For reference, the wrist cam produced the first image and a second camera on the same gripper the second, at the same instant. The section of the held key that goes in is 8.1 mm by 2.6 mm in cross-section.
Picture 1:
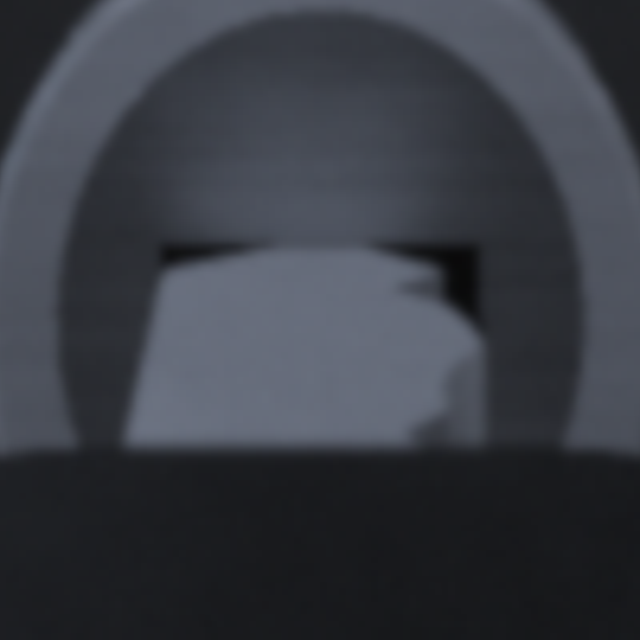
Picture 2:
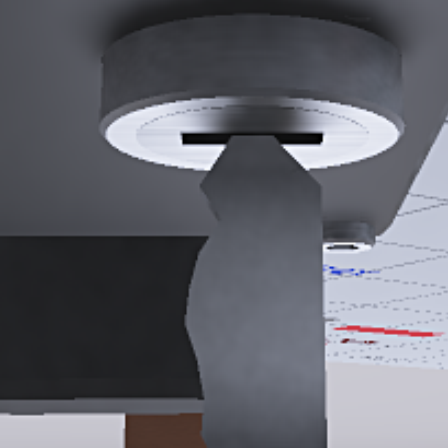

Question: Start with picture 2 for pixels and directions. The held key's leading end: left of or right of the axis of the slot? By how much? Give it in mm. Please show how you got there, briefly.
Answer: Tip at (252, 141), slot at (252, 138)
Gap along the axis ≈ 0.2 mm
Pushed straight in, it lands at (252, 138)
Its miss has a component of 0.3 px right
Scale that way ≈ 16.55 px/mm
Offset = 0.3 / 16.55 = 0.0 mm
Answer: 0.0 mm

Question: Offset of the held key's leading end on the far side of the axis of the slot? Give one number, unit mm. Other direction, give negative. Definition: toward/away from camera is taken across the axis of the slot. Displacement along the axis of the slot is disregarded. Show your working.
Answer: Tip at (252, 141), slot at (252, 138)
Gap along the axis ≈ 0.2 mm
Pushed straight in, it lands at (252, 138)
Its miss has a component of 0.7 px farther from the camera
Scale that way ≈ 4.24 px/mm
Offset = 0.7 / 4.24 = 0.2 mm
Answer: 0.2
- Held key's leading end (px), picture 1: (320, 303)
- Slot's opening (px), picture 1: (320, 309)
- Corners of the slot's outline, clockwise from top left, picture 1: (161, 242), (480, 242), (482, 377), (158, 377)
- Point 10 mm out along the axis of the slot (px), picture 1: (320, 407)
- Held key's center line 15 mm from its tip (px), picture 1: (320, 460)
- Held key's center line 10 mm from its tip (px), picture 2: (252, 312)
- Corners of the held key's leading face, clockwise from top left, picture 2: (232, 135), (272, 135), (272, 146), (232, 146)
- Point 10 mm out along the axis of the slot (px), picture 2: (252, 309)
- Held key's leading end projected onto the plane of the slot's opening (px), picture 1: (320, 302)

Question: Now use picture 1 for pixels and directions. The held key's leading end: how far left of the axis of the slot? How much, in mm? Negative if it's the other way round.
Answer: 0.0
